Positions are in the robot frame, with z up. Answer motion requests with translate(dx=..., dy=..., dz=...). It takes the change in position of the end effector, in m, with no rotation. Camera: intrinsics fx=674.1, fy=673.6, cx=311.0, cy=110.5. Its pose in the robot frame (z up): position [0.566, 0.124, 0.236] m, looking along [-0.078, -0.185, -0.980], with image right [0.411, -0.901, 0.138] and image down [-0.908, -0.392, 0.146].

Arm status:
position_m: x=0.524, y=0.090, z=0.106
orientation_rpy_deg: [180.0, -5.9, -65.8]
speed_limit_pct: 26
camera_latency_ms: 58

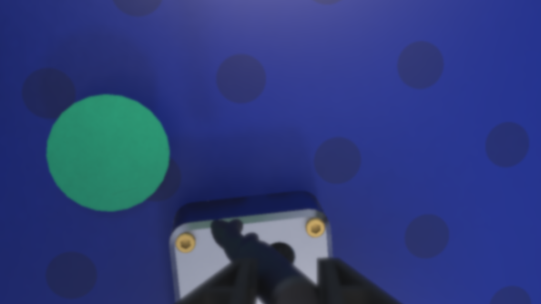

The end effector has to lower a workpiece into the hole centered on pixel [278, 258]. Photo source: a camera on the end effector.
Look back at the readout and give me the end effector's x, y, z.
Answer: x=0.524, y=0.090, z=0.106
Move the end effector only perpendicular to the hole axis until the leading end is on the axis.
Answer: translate(dx=-0.005, dy=-0.021, dz=0.000)
